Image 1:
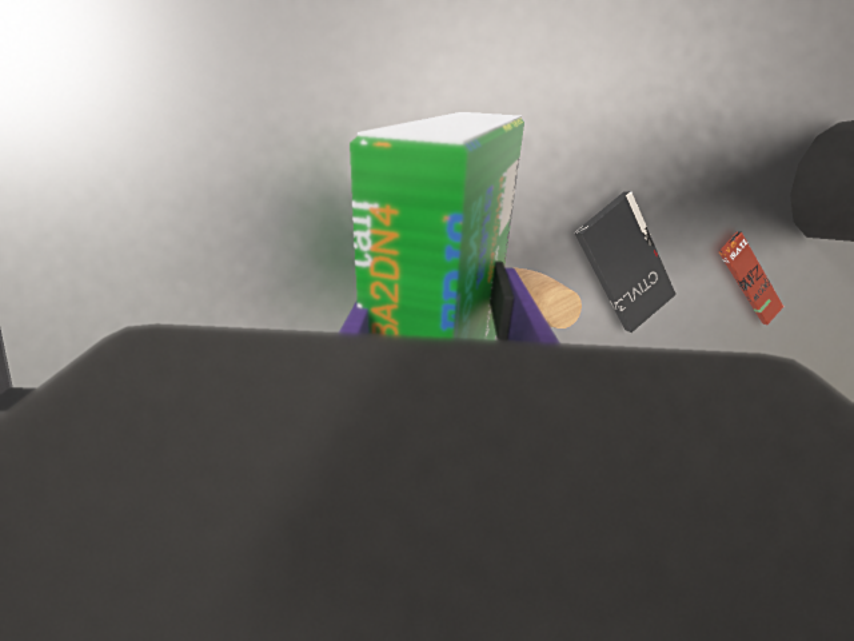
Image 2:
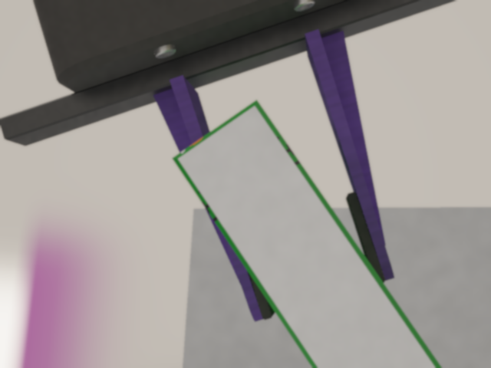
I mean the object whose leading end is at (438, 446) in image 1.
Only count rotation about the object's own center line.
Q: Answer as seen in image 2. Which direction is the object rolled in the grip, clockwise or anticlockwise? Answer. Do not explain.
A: Anticlockwise
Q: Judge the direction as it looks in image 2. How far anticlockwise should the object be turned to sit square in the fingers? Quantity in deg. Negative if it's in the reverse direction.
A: -16
